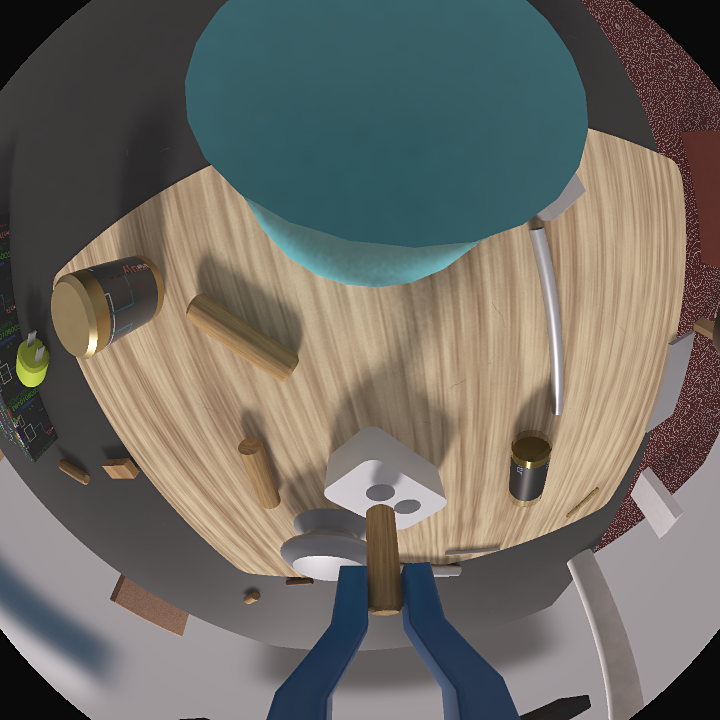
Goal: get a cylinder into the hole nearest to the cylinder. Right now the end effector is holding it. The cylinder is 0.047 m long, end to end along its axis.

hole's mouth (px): [380, 493]
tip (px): [380, 509]
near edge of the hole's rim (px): [379, 484]
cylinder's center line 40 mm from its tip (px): [384, 596]
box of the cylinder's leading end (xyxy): [369, 504, 390, 515]
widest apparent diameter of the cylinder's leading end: 21 px
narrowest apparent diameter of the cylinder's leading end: 11 px
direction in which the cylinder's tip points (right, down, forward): [0.00, -0.43, 0.90]
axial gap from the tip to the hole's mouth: 7 mm
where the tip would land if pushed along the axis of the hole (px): [379, 497]
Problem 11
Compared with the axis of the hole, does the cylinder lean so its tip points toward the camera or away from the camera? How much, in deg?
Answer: 0°
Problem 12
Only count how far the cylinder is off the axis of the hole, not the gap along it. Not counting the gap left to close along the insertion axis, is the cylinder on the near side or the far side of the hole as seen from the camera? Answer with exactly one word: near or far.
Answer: far
